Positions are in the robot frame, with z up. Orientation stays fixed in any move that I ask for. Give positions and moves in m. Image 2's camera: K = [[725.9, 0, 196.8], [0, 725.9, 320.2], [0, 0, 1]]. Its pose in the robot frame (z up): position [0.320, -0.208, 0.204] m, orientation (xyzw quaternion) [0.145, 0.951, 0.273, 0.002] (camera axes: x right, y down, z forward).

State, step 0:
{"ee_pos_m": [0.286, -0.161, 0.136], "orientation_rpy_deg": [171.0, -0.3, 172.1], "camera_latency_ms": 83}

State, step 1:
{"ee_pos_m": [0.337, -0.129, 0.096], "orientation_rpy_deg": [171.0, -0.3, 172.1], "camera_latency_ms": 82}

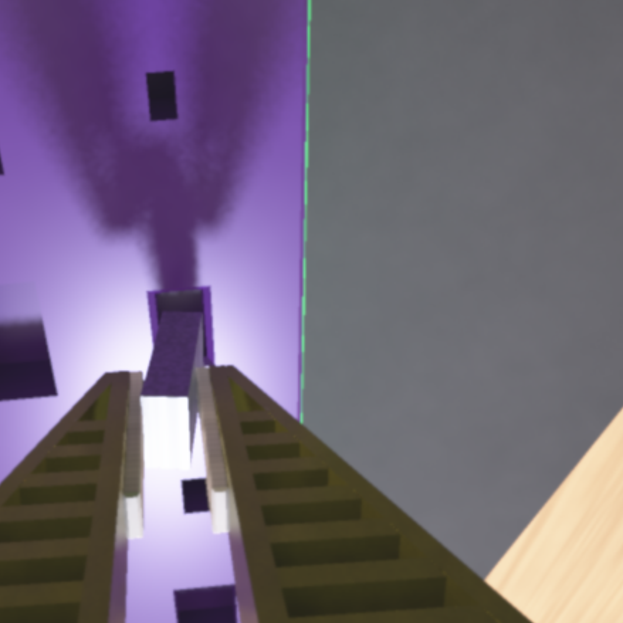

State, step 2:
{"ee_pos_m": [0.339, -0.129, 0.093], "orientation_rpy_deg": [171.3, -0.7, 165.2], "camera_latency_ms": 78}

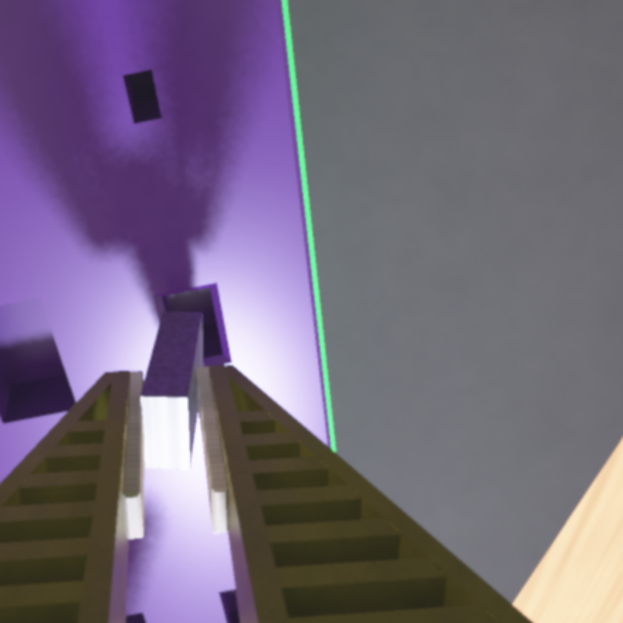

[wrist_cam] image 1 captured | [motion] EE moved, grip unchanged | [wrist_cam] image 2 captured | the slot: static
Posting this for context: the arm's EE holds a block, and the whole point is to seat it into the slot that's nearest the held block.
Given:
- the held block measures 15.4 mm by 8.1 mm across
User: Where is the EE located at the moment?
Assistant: [0.339, -0.129, 0.093]
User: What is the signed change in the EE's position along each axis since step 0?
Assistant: [0.053, 0.032, -0.043]
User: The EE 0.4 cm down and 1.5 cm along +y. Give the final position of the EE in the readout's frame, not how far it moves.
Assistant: [0.339, -0.114, 0.089]
